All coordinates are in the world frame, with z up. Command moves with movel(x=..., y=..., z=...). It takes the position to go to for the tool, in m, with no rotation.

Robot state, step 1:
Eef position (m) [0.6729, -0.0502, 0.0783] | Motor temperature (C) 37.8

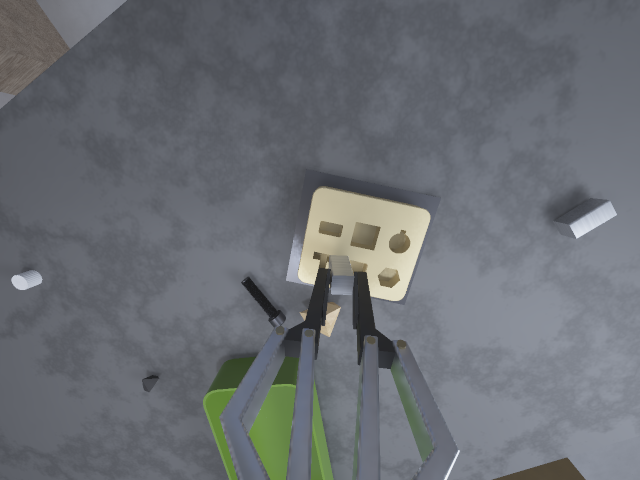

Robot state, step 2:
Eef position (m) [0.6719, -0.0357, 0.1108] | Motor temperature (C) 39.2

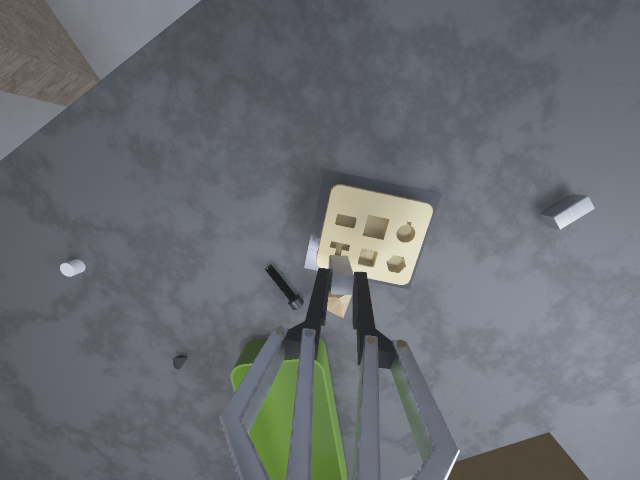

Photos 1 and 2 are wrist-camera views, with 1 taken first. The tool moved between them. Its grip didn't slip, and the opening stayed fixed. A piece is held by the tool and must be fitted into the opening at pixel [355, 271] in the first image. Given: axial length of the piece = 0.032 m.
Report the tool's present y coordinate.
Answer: -0.0357
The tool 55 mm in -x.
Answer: movel(x=0.6169, y=-0.0357, z=0.1108)
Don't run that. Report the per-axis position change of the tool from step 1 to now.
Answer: [-0.0010, 0.0145, 0.0325]
